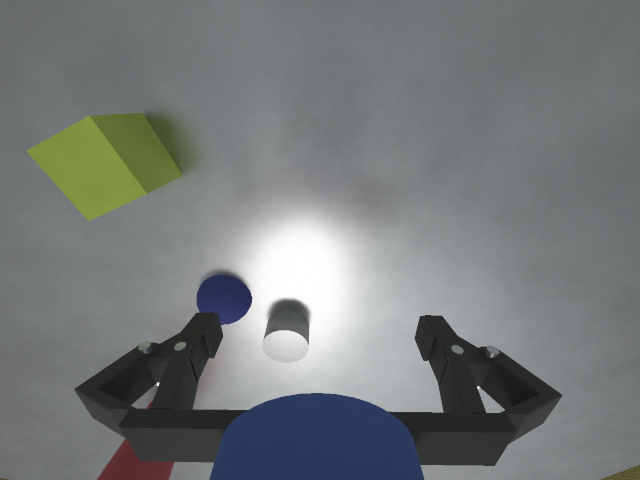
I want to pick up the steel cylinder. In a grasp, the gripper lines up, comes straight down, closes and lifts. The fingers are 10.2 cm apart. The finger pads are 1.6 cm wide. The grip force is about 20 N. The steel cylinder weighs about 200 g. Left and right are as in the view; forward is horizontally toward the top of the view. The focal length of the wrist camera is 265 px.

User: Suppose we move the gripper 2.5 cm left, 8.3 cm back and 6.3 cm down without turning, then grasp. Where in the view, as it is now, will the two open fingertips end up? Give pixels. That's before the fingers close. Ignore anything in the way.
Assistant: (233, 341) and (350, 342)

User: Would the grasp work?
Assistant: Yes
